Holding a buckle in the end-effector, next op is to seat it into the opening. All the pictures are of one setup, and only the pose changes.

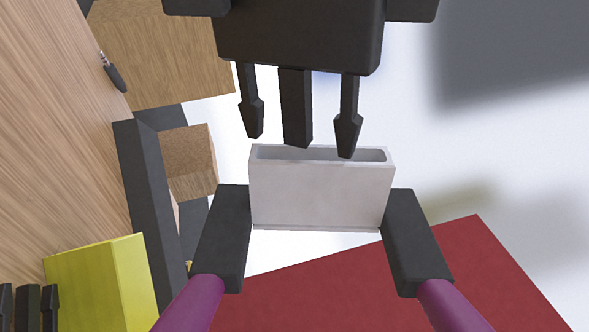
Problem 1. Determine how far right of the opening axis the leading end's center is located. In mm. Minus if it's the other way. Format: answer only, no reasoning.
-5

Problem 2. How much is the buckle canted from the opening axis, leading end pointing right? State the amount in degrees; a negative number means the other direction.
4

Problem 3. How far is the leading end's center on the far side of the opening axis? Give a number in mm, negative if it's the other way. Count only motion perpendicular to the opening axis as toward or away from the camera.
1

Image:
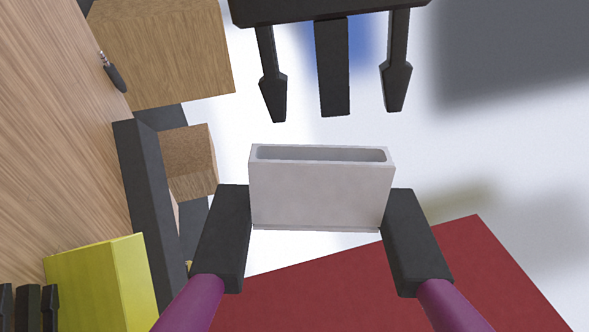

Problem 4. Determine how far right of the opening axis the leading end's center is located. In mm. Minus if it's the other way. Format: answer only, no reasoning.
2

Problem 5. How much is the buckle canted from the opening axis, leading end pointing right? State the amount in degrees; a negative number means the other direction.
8

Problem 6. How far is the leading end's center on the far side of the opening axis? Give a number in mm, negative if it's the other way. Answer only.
-2

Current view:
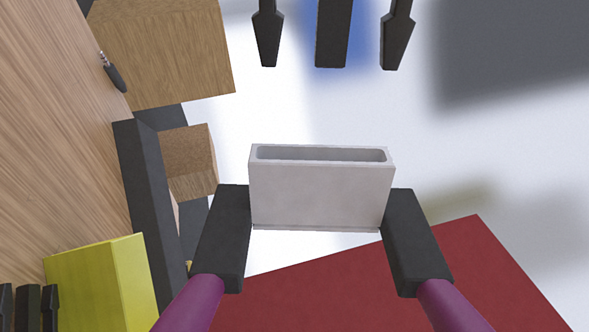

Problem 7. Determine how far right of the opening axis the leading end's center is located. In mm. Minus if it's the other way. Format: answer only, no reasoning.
0

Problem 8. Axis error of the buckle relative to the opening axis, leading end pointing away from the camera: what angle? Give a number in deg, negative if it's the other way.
0

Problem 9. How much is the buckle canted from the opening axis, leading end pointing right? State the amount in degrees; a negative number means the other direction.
0

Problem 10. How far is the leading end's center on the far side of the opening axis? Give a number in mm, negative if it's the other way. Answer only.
0

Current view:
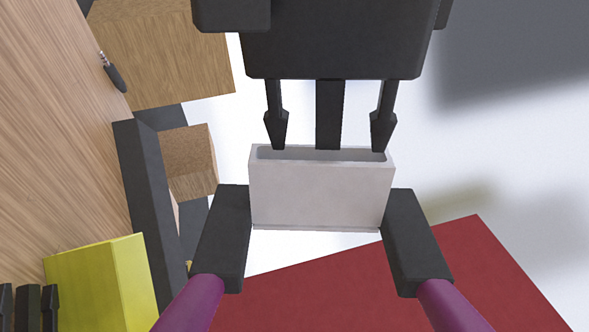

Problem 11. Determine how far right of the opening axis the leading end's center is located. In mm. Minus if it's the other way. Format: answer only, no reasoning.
1

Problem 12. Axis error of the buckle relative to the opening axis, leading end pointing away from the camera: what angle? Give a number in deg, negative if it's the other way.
9

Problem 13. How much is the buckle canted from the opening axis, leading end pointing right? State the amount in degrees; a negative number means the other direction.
3

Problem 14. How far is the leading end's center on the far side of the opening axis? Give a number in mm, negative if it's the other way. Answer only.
2

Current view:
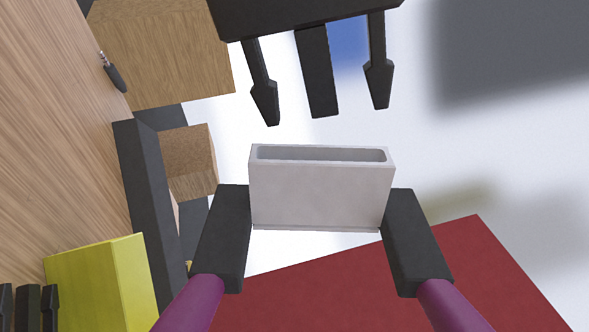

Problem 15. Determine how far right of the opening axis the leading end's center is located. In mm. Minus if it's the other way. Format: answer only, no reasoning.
0

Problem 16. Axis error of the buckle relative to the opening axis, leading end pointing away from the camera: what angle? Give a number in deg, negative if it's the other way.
2

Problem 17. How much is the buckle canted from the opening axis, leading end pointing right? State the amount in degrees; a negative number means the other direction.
14

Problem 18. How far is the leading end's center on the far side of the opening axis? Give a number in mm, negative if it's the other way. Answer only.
0
